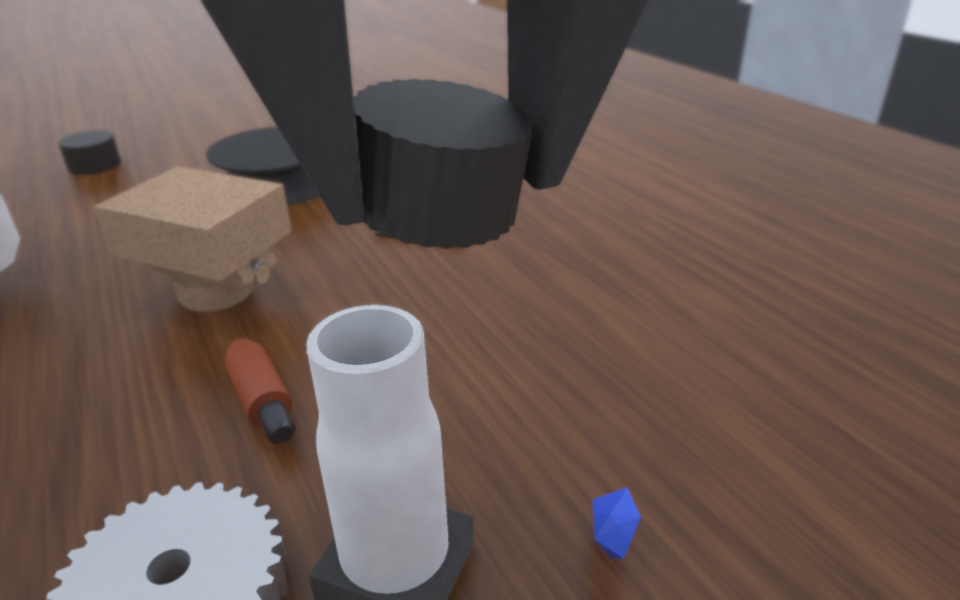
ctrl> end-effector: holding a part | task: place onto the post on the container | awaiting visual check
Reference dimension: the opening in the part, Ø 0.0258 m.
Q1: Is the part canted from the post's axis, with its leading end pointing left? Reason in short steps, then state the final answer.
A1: Leading end at (433,204)
10 mm back along its center line: (438,154)
If it were straight, that would be at (429,153)
The difference has a component of 8.4 px right
At about 5.56 px/mm, that's 8.4 / 5.56 = 1.5 mm
Its top leans asin(1.5 / 10) = 9° that way, so its leading end points left
Answer: Yes
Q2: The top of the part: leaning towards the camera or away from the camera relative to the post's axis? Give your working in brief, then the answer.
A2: Leading end at (433,204)
10 mm back along its center line: (438,154)
If it were straight, that would be at (429,153)
The difference has a component of 1.5 px towards the camera
At about 2.04 px/mm, that's 1.5 / 2.04 = 0.7 mm
Its top leans asin(0.7 / 10) = 4° that way, so its leading end points away from the camera
Answer: Towards
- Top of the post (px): (365,335)
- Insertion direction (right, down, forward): [0.02, 0.84, 0.54]
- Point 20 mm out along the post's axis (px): (353,250)
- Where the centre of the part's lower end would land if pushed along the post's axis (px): (441,329)
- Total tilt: 10°
